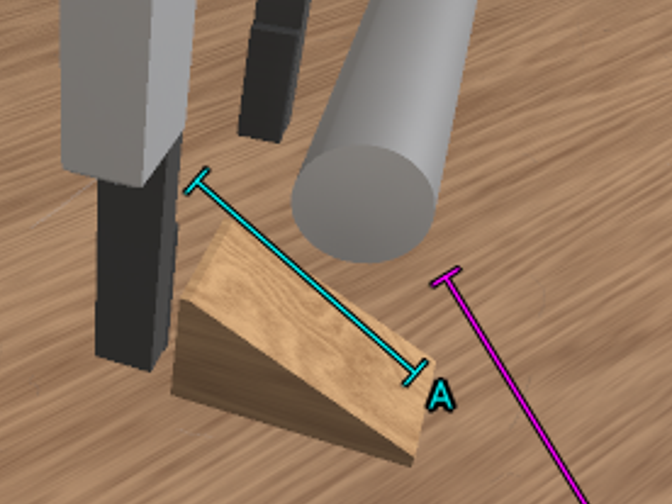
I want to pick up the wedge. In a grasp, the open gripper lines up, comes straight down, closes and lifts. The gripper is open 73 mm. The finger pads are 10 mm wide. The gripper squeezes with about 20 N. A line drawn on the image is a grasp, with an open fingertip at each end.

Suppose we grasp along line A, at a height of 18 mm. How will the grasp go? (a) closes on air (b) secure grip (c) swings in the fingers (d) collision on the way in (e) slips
e
